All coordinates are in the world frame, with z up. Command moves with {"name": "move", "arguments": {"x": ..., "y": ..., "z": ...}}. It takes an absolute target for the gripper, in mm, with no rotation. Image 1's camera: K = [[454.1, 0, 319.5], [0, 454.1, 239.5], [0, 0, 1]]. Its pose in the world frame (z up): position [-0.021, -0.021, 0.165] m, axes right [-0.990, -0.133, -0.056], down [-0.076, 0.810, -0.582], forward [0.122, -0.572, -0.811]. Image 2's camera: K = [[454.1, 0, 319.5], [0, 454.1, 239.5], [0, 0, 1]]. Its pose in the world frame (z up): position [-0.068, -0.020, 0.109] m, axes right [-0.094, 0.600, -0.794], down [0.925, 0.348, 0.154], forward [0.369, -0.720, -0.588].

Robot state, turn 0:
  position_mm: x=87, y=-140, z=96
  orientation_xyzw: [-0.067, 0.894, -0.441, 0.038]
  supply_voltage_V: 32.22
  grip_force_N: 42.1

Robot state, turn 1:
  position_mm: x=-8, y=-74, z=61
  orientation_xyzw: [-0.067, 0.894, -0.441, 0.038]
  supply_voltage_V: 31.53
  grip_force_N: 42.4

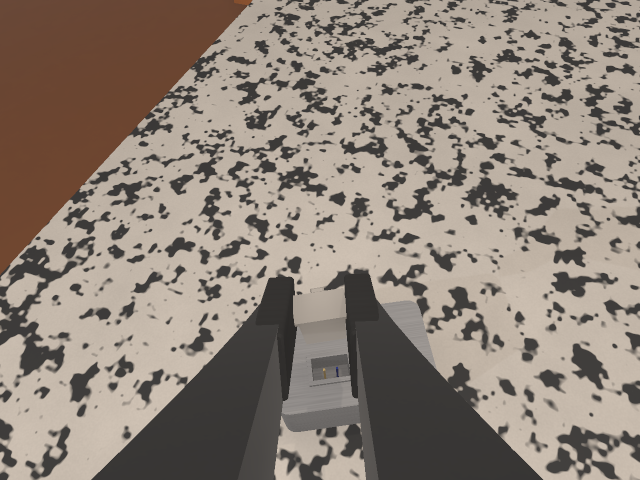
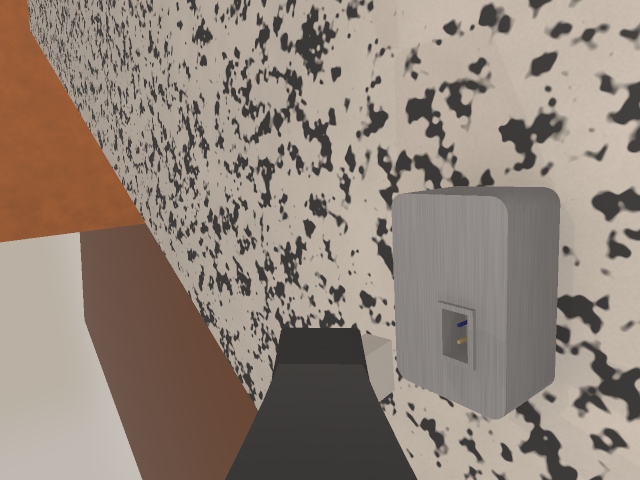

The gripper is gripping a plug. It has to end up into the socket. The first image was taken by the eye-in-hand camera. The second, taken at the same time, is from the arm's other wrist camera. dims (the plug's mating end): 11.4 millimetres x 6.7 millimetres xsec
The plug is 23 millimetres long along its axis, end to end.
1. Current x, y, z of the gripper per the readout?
x=-8, y=-74, z=61
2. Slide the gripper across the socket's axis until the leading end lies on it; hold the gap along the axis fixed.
{"name": "move", "arguments": {"x": -9, "y": -71, "z": 61}}
